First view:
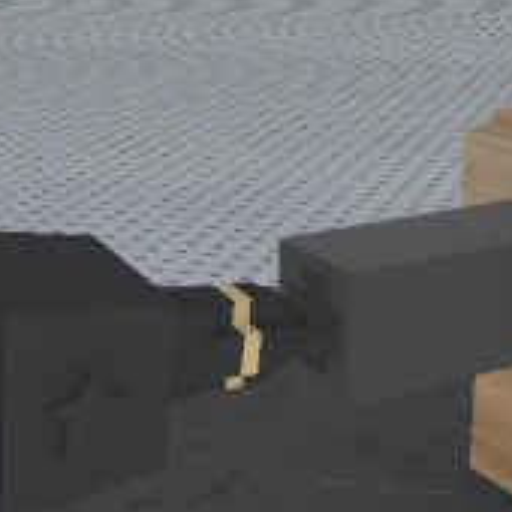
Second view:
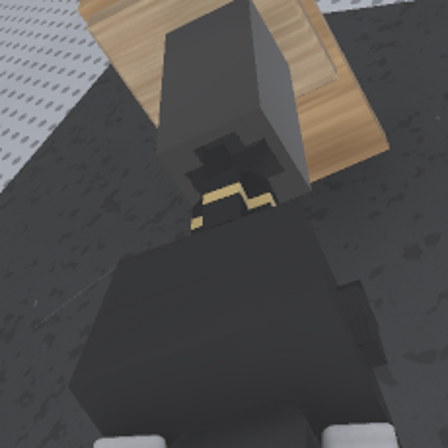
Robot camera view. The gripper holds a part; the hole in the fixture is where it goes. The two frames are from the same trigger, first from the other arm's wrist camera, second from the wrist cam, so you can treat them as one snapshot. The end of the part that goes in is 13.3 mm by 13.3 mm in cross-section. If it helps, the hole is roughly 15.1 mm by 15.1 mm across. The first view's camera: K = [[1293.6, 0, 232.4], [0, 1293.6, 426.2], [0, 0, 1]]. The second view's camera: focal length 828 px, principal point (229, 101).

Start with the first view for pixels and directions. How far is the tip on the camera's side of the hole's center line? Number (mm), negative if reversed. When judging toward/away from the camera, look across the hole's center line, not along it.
-0.2
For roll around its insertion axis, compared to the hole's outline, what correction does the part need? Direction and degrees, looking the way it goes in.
Counterclockwise 5.3°
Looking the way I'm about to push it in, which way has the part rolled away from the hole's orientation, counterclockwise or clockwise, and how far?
Clockwise, 5.3°.
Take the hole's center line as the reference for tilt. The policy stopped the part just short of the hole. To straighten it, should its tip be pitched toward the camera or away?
Its tip should be pitched toward the camera.
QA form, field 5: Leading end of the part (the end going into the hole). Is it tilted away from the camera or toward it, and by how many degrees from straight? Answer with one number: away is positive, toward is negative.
2.6°
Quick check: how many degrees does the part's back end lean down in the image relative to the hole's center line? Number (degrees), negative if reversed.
-3.5
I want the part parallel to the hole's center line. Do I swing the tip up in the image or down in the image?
up
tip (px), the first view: (301, 326)
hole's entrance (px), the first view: (313, 320)
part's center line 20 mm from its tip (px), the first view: (178, 342)
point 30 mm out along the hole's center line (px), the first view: (124, 359)
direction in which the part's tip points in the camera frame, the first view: [0.87, -0.15, 0.47]
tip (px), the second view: (236, 182)
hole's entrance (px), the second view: (235, 173)
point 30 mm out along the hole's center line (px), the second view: (242, 301)
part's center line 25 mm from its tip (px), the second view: (239, 278)
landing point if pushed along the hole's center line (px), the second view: (236, 175)
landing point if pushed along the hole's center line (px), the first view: (313, 323)
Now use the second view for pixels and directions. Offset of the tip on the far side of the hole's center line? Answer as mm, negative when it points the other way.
+0.4
